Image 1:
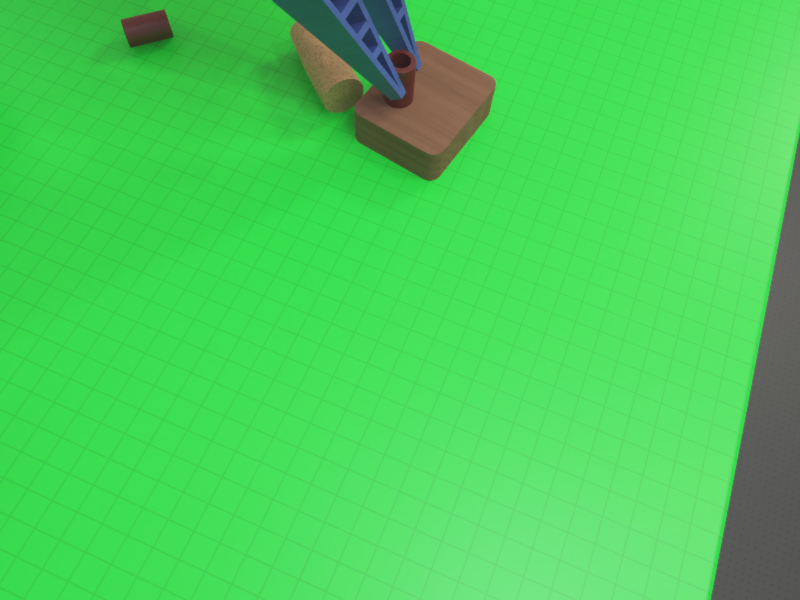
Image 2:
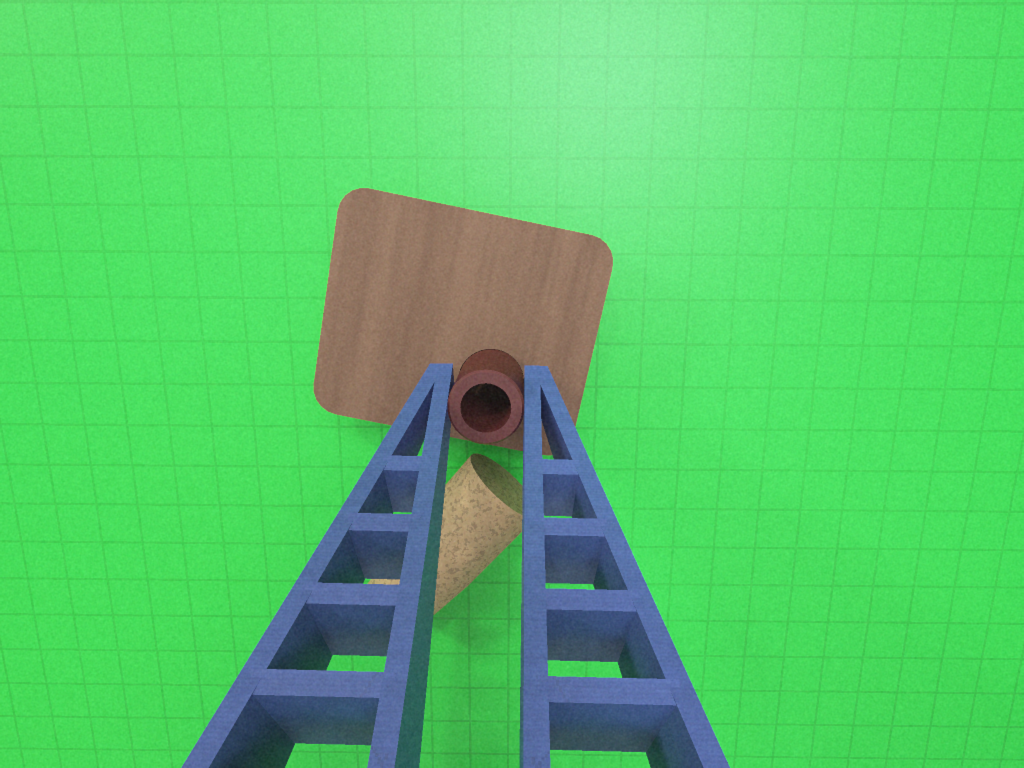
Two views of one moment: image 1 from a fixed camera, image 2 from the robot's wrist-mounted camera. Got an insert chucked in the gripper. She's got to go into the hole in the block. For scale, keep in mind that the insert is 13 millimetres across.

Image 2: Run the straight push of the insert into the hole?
Yes. It's lined up and straight, so push it straight in.
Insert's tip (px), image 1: (398, 96)
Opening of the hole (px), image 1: (398, 96)
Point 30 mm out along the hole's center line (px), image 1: (401, 43)
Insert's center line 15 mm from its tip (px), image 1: (400, 71)
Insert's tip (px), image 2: (491, 381)
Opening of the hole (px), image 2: (491, 381)
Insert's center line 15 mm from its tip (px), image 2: (487, 399)
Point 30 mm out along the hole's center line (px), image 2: (482, 422)
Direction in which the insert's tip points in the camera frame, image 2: [0.01, -0.22, 0.98]
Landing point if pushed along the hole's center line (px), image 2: (491, 381)
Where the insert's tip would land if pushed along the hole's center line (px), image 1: (398, 97)
